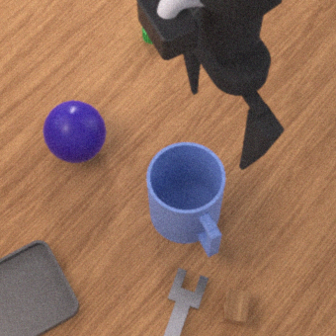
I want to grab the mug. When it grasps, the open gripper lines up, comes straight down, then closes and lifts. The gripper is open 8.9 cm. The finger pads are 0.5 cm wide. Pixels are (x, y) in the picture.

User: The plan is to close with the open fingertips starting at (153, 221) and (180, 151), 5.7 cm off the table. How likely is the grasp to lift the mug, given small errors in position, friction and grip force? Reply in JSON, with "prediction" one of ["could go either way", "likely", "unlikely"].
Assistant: {"prediction": "could go either way"}
